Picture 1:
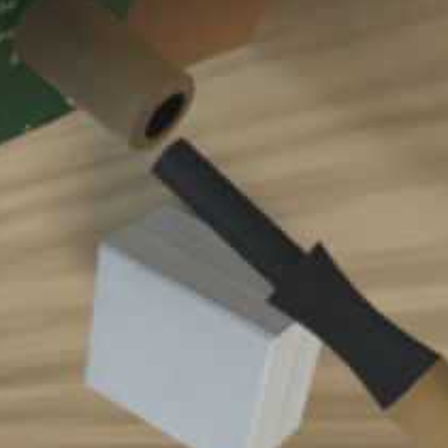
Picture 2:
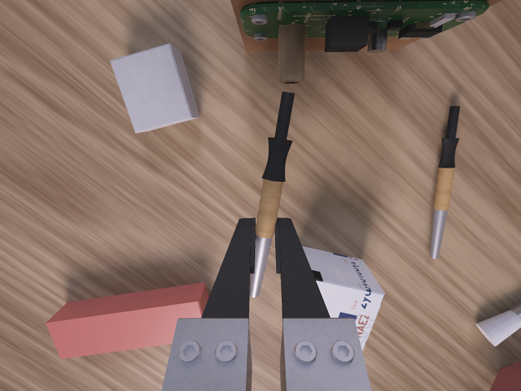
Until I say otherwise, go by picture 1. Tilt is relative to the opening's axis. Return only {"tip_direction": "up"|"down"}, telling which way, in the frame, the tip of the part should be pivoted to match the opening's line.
{"tip_direction": "down"}
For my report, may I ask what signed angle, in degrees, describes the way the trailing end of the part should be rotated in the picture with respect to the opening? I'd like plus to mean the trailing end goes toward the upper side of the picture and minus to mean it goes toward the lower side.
+5°
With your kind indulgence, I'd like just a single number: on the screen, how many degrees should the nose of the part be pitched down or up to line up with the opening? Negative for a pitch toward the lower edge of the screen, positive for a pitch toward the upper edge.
-5°
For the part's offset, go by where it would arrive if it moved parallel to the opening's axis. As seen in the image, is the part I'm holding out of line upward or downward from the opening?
downward
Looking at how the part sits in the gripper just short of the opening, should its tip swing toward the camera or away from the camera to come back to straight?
Its tip should swing 9° away from the camera.
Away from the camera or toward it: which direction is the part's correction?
Away from the camera.
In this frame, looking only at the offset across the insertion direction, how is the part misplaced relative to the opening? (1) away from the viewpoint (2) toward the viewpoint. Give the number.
2
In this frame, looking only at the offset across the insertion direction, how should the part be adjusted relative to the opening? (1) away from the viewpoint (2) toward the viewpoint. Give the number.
1
